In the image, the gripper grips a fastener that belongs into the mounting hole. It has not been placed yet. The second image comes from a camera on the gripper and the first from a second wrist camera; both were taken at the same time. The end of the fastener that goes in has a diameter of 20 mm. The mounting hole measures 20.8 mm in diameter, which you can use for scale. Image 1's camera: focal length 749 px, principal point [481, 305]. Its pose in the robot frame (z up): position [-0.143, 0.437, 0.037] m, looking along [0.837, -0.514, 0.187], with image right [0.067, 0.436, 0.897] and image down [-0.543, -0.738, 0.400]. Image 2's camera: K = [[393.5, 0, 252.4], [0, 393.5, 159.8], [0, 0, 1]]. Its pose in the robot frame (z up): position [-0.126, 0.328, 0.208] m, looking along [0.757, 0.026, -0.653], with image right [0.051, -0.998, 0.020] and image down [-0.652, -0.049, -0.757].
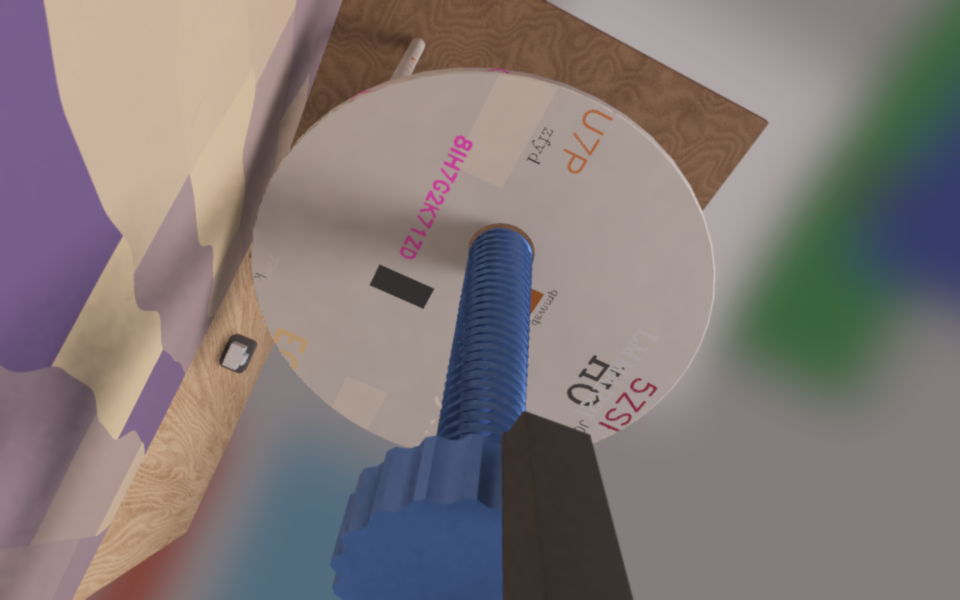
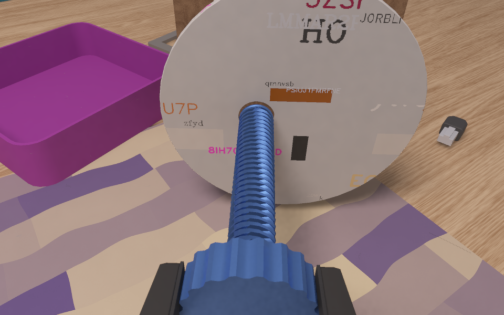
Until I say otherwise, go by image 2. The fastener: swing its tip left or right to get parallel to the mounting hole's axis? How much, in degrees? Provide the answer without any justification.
left, 1 deg
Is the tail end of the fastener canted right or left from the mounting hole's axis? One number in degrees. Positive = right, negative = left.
-1
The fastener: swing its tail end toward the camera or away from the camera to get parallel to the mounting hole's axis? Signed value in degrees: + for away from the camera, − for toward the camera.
0
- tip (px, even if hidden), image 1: [500, 254]
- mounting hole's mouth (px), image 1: [501, 252]
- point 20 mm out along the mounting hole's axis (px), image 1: [496, 288]
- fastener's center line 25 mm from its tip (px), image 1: [495, 299]
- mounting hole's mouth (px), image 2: [256, 116]
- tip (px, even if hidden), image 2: [256, 118]
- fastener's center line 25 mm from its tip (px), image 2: [255, 145]
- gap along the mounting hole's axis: 0.0011 m
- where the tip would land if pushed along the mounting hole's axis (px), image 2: [256, 116]
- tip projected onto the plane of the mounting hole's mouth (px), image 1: [501, 252]
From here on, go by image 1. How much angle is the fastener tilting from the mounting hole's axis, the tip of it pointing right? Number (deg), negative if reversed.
0
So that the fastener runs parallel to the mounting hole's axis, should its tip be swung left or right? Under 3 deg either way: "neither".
neither
